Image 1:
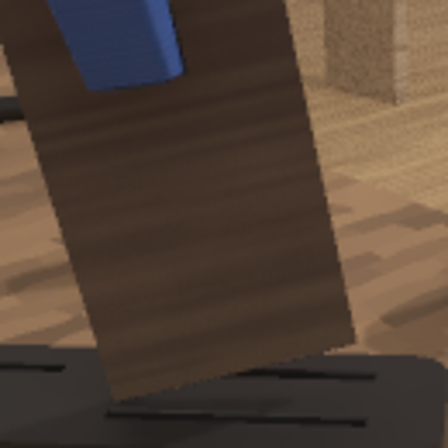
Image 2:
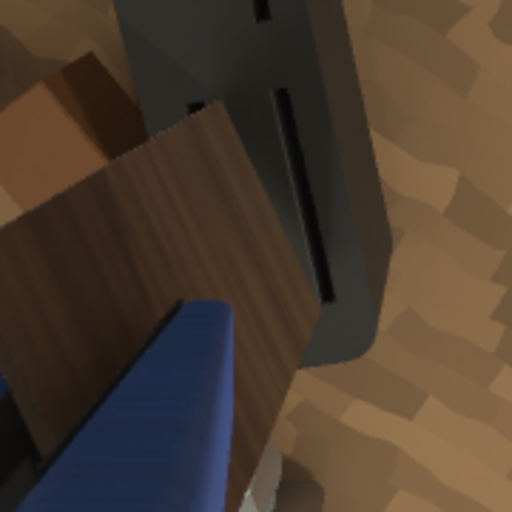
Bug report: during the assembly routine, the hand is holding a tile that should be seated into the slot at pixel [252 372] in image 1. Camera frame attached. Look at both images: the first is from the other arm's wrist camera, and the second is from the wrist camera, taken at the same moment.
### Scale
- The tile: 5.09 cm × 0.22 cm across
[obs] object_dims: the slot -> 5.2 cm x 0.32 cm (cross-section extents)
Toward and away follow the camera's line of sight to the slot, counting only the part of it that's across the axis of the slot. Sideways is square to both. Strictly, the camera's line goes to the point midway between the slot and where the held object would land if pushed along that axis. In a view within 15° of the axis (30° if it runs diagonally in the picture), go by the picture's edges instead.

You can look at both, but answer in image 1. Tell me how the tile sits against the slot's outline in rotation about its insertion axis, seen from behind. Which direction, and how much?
Counterclockwise, 16 degrees
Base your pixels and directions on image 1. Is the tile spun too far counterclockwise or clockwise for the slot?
Counterclockwise
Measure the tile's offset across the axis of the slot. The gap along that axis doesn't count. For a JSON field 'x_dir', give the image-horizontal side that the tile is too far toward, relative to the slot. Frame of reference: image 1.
left
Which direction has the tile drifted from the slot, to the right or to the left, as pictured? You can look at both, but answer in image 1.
It has drifted to the left.
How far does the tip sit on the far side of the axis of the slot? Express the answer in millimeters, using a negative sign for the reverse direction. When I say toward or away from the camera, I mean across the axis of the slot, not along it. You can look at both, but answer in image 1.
-6.4
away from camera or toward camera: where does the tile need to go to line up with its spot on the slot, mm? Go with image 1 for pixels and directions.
away from camera, 6.4 mm
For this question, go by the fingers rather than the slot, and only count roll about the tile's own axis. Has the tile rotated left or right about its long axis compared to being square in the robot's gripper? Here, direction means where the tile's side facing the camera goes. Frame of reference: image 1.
Right
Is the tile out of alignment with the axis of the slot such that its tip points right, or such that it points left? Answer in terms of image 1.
Right
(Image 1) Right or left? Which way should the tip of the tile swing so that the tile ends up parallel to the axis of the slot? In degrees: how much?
Left, 9 degrees
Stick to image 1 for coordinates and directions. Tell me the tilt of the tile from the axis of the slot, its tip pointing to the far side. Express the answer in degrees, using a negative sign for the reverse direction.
-4
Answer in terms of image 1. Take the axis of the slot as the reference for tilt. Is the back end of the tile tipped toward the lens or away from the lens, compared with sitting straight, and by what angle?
Away from the lens, 4°
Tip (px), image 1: (236, 371)
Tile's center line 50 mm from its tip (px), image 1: (174, 134)
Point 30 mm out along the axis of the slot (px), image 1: (241, 240)
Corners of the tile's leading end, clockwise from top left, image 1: (115, 398), (356, 340), (357, 344), (115, 402)
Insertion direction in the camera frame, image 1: [0.02, 0.86, 0.50]
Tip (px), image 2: (267, 205)
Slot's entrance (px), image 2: (304, 198)
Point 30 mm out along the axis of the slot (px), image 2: (267, 279)
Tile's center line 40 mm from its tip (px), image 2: (201, 288)
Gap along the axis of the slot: 4.0 mm
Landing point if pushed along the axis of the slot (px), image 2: (271, 196)
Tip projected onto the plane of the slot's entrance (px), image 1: (238, 388)
